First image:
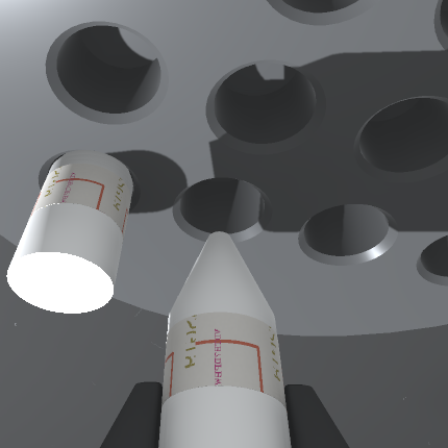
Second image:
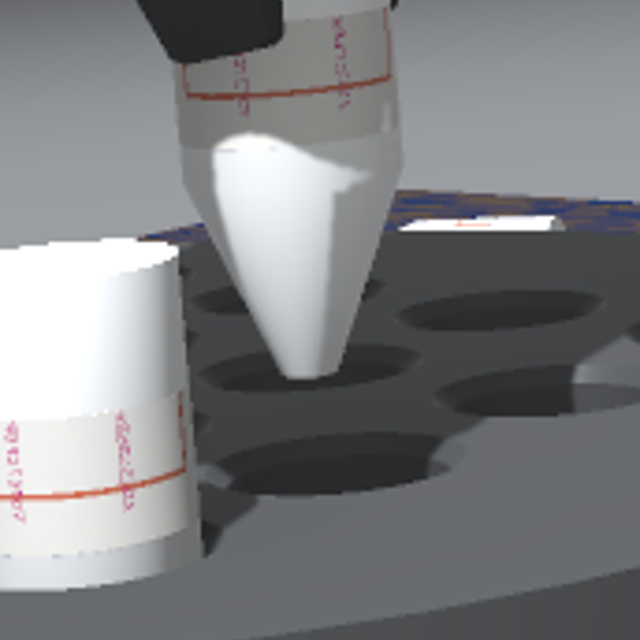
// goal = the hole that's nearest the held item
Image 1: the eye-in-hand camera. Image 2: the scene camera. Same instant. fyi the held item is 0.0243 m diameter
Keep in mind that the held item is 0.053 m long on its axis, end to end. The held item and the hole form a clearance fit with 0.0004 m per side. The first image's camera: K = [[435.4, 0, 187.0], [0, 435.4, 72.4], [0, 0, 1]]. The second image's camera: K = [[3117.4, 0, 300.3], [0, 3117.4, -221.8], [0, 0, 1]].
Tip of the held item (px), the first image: (219, 238)
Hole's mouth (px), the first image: (222, 212)
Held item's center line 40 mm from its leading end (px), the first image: (223, 417)
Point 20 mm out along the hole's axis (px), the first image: (224, 276)
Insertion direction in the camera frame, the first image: [0.04, -0.54, 0.84]
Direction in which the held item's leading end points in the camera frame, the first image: [0.04, -0.54, 0.84]
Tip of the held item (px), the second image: (310, 372)
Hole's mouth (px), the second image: (337, 462)
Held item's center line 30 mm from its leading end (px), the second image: (287, 99)
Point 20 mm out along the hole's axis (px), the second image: (322, 281)
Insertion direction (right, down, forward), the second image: [0.08, 1.00, 0.01]
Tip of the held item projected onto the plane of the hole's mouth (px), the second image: (317, 464)
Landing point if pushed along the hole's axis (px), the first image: (218, 208)
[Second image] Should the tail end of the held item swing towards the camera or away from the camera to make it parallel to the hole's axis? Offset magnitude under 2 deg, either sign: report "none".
none
